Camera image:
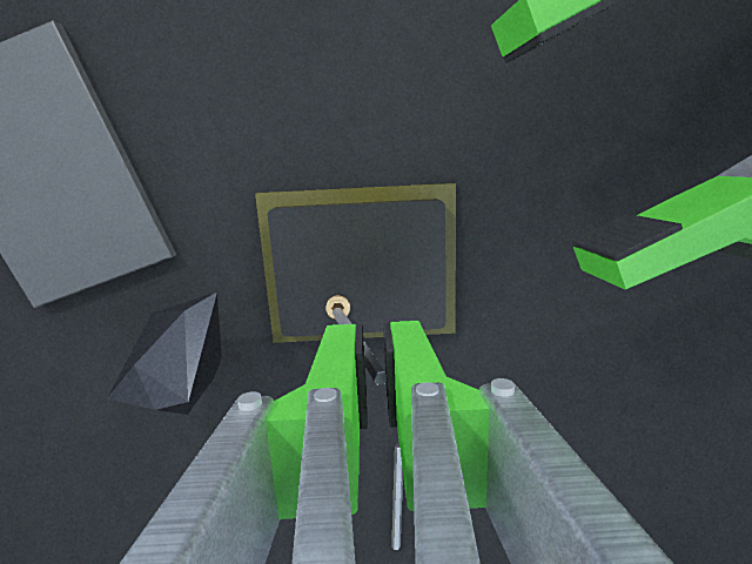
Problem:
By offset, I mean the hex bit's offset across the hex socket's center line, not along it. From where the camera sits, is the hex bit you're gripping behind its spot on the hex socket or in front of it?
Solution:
Behind
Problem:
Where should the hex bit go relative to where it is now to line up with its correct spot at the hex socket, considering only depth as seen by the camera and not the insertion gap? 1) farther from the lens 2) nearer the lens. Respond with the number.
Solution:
2
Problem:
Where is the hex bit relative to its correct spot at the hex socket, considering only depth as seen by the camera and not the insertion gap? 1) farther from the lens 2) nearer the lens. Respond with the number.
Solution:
1
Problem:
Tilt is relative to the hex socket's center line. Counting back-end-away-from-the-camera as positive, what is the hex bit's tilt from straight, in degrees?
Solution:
-5 degrees
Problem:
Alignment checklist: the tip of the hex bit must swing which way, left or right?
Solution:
right
